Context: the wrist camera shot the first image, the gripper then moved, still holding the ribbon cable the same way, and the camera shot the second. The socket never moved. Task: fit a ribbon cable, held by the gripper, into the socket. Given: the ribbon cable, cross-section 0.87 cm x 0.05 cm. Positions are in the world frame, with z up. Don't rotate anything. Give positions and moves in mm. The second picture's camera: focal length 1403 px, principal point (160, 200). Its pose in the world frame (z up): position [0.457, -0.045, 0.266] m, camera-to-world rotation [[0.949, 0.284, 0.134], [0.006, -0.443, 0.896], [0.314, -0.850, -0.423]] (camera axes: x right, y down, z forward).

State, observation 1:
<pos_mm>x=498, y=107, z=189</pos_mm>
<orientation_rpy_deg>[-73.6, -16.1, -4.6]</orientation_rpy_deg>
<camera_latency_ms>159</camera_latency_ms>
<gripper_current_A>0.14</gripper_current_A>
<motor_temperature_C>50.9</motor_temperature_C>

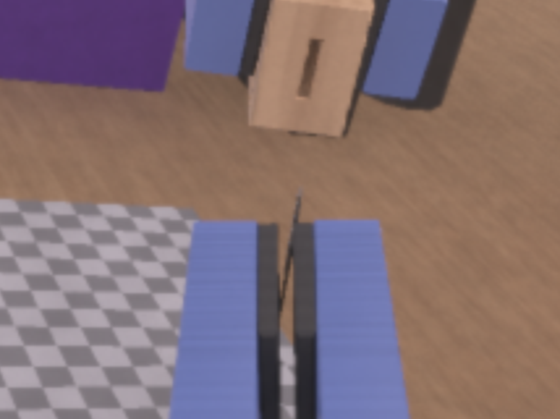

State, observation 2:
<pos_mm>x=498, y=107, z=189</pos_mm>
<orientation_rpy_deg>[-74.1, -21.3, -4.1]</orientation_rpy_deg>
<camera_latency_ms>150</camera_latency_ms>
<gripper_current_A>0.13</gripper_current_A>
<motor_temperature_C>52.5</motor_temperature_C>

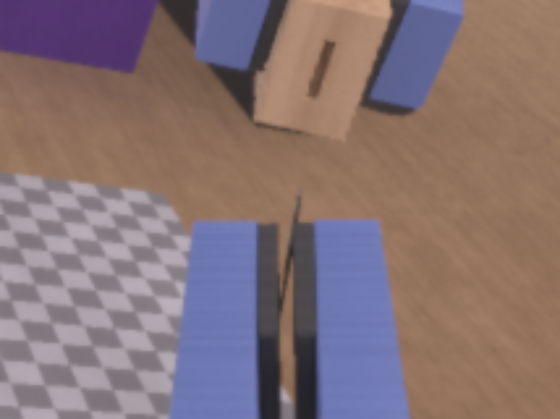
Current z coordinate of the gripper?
189
